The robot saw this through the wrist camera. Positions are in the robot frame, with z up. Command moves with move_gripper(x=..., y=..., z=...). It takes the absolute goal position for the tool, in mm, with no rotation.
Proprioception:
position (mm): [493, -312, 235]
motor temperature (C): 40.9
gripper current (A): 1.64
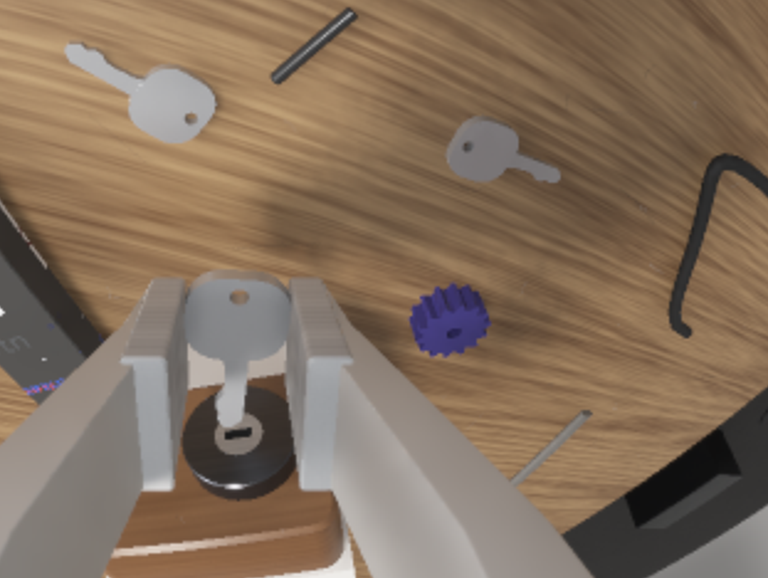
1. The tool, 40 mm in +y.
move_gripper(x=493, y=-272, z=235)
